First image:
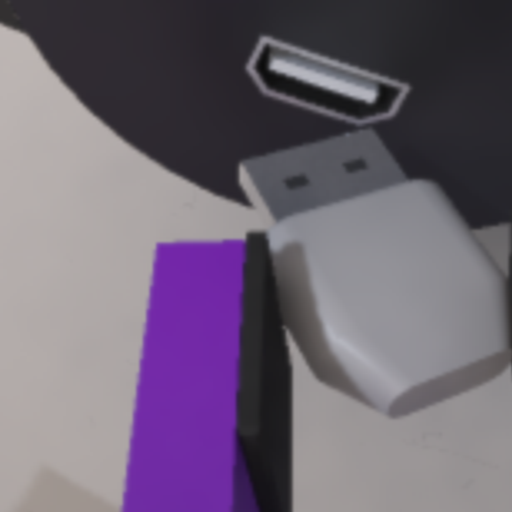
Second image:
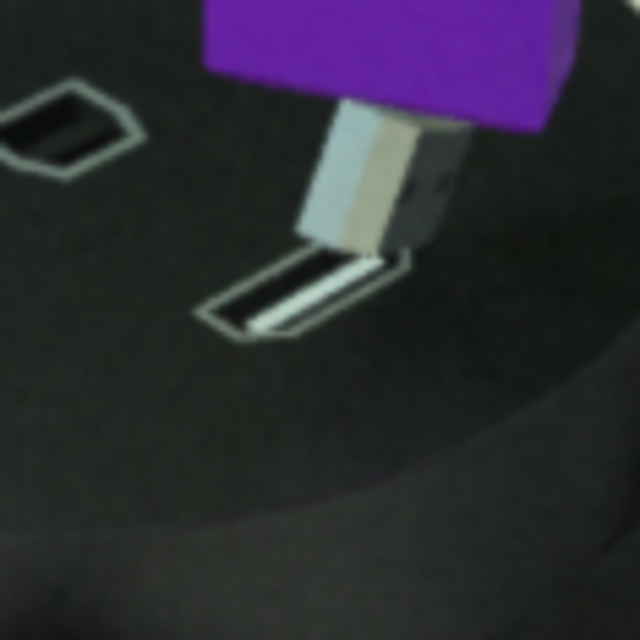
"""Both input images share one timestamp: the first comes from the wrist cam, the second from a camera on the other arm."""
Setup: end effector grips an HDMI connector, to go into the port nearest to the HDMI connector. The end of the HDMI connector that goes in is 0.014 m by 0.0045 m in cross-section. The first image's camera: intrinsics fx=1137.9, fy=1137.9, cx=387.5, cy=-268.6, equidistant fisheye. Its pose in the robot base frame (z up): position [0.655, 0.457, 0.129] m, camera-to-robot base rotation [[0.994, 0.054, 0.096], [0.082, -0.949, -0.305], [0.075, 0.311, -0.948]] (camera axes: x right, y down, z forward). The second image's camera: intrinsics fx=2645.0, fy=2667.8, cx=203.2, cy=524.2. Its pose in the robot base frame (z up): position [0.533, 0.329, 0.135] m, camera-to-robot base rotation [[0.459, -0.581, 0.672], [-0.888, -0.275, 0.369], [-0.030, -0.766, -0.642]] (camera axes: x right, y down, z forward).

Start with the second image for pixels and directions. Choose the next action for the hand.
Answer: Tilt the HDMI connector's rear end 19 degrees to the left and 20 degrees nearer to the camera, pivoting on its tip. Roll it 18 degrees clockwise, as seen from its rear end. Move the HDMI connector 3 mm to the left and 4 mm further from the camera. Then slide it straight in.
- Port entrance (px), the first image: (324, 85)
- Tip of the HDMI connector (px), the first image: (303, 158)
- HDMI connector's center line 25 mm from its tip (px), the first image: (432, 356)
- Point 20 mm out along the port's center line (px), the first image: (331, 220)
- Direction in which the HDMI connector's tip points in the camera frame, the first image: [-0.48, -0.45, 0.75]
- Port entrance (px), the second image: (316, 281)
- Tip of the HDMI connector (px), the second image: (371, 237)
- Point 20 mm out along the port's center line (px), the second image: (315, 4)
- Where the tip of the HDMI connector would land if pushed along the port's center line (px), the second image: (370, 315)
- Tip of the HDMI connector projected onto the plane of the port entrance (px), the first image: (303, 121)
